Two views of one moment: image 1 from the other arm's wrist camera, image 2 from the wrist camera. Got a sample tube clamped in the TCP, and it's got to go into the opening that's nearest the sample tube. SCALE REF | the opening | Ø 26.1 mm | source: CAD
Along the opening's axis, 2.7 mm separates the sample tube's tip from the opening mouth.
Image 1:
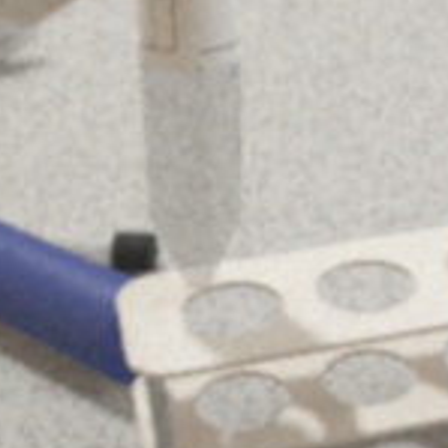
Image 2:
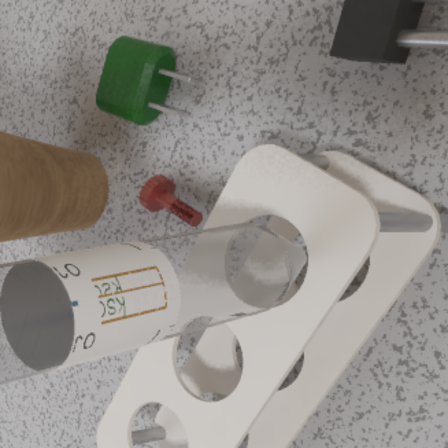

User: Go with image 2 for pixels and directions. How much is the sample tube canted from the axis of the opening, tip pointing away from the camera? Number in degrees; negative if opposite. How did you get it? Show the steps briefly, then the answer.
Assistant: If it were straight, the sample tube would be seen about 33° from end-on
It's seen about 33° from end-on
Its tail end leans 33 - 33 = 0°
=> 0
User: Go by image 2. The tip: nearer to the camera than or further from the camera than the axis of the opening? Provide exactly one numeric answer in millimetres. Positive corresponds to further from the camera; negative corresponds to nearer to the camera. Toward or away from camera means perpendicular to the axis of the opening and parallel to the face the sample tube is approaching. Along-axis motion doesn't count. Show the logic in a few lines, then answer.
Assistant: Image 2: tip at (296, 257), opening at (264, 261)
Image 1: tip at (198, 285), opening at (232, 308)
Let g be the gap along the axis, d the offset away from image 2's camera, and s the offset downward in image 2
s ≈ -0.8 mm
In image 2 it looks -7.8 mm out along the axis: 0.57 g + 0.82 d = -7.8
In image 1 it looks 6.7 mm out along the axis: 0.84 g - 0.42 d + 0.35 s = 6.7
Solving: g = 2.6 mm, d = -11.3 mm
=> -11.3
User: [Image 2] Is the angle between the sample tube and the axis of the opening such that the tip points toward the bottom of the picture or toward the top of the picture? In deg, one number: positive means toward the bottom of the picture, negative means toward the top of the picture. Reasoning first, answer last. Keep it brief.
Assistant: Tip at (296, 257)
50 mm back along its center line: (167, 286)
If it were straight, that would be at (163, 261)
The difference has a component of 25.6 px toward the bottom of the picture
At about 4.42 px/mm, that's 25.6 / 4.42 = 5.8 mm
Its tail end leans asin(5.8 / 50) = 7° that way, so its tip points toward the top of the picture
=> -7
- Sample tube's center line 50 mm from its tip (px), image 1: (191, 97)
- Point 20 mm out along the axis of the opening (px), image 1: (224, 239)
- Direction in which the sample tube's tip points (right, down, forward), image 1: [-0.01, 0.88, 0.48]
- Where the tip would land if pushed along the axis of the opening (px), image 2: (302, 257)
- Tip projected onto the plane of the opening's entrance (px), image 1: (199, 294)
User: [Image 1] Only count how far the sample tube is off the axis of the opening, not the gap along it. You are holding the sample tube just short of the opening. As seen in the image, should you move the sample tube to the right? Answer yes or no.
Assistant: Yes
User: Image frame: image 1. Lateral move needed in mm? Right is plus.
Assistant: 7.8 mm
